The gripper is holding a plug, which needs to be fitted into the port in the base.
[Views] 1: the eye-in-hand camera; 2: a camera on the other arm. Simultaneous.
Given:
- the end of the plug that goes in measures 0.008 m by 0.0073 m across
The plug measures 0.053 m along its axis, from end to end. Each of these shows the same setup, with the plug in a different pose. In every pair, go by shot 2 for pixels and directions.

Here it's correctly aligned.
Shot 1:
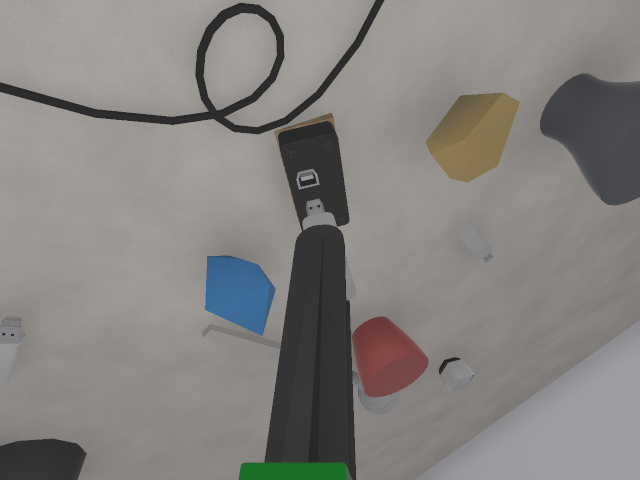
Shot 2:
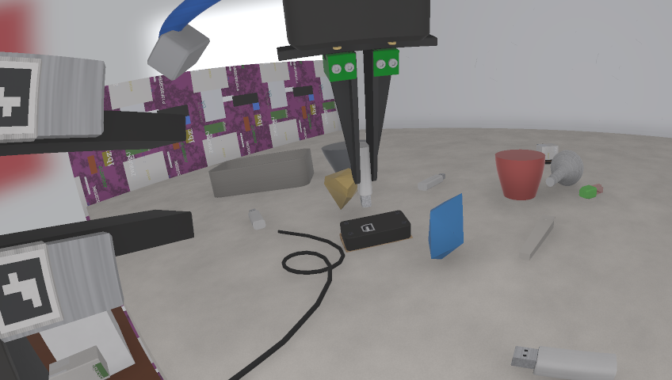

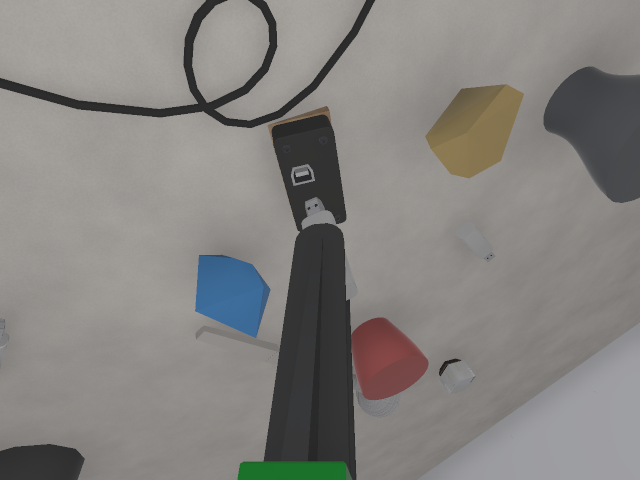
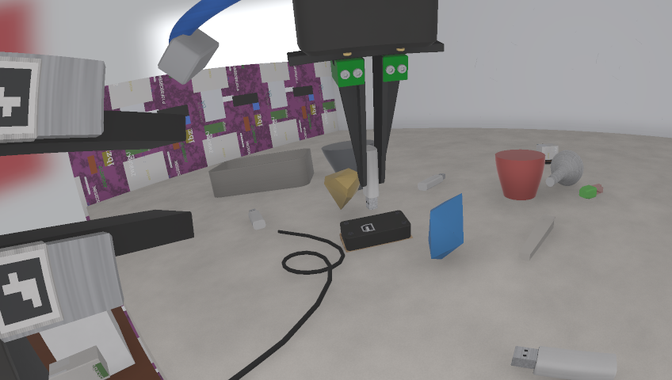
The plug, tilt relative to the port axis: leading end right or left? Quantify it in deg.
1 degree left
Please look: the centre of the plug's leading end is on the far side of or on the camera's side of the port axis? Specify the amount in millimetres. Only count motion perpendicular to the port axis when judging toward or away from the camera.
2.9 mm to the far side
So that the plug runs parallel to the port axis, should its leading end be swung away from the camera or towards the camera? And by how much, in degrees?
1 degree away
